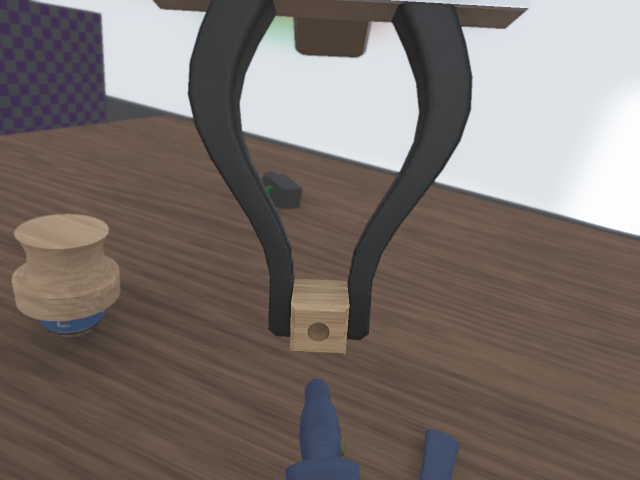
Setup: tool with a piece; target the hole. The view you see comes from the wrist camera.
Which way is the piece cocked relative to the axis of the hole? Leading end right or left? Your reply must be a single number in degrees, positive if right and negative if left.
-4

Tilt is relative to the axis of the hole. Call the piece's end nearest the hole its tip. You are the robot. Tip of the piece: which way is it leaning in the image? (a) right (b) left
b

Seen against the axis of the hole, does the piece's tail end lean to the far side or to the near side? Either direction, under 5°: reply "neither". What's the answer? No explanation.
neither

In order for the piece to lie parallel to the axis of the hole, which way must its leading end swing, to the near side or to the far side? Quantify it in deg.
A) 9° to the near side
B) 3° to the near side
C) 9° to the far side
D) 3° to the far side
D

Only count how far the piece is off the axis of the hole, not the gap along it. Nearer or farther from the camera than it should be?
farther

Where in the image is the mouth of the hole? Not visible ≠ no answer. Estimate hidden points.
[318, 332]

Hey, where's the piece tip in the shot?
[316, 385]

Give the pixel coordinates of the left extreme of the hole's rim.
[307, 331]

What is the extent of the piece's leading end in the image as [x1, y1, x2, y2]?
[307, 378, 325, 392]

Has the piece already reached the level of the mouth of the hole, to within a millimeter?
No

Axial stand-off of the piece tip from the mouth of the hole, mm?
19.1 mm

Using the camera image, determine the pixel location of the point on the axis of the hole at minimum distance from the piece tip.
[316, 379]

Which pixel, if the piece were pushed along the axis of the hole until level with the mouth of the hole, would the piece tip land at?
[318, 337]
